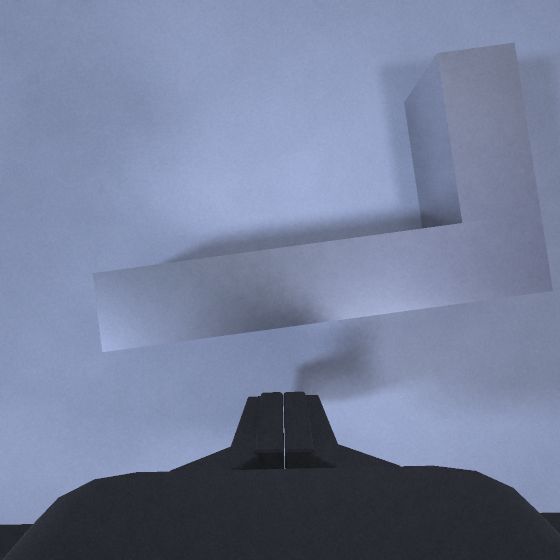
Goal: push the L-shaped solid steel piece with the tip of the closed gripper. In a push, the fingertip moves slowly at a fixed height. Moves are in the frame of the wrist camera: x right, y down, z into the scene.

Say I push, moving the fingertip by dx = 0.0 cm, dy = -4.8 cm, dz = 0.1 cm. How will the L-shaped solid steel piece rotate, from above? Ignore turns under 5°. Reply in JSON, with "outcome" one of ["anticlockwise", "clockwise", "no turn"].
{"outcome": "clockwise"}
